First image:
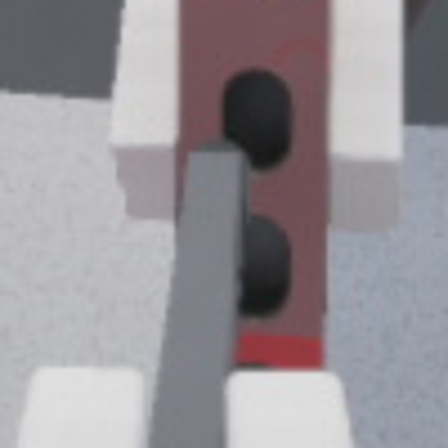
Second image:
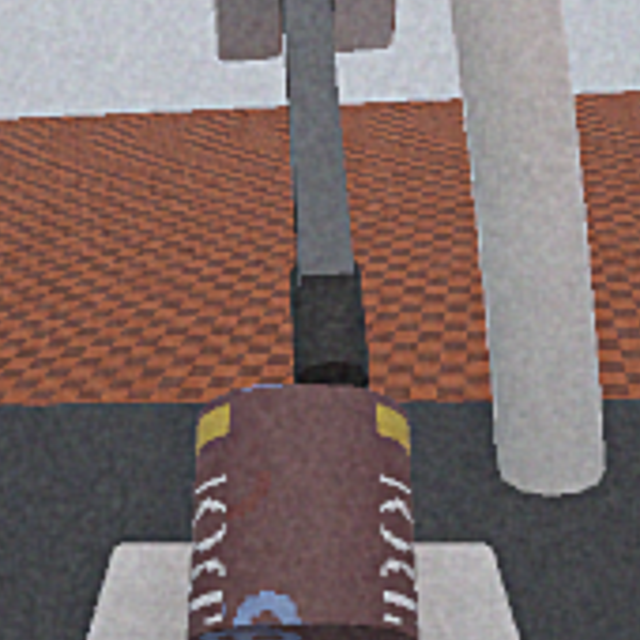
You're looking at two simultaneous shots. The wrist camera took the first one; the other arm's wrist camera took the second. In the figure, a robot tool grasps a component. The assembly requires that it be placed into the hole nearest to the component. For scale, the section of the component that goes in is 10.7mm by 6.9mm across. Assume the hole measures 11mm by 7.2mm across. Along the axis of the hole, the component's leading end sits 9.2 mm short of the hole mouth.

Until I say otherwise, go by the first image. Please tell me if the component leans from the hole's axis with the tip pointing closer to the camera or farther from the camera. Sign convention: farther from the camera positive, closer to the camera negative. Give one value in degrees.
-3
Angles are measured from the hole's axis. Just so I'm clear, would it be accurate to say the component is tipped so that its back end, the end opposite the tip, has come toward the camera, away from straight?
No
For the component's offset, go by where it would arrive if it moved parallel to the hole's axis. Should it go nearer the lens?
Yes
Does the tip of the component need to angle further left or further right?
Further right
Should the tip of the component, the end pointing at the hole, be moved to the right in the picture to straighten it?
Yes
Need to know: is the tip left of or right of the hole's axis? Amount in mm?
2.4 mm left
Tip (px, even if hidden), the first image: (216, 187)
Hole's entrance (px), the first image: (255, 122)
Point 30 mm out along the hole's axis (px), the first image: (232, 228)
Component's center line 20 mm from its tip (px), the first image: (208, 282)
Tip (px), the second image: (332, 386)
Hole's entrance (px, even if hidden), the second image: (295, 475)
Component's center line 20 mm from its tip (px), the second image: (318, 200)
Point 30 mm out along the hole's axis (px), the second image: (296, 166)
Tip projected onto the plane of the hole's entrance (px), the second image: (333, 489)
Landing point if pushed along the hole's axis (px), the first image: (224, 157)
